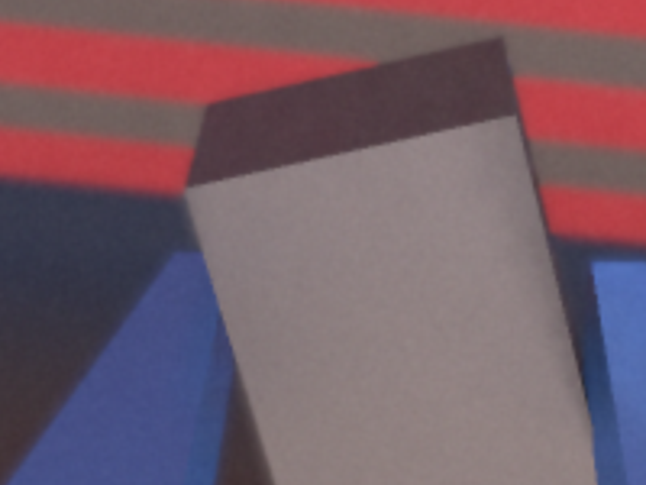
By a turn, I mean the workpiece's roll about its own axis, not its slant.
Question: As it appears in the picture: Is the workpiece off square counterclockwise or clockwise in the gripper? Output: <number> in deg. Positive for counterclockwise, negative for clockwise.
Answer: +15
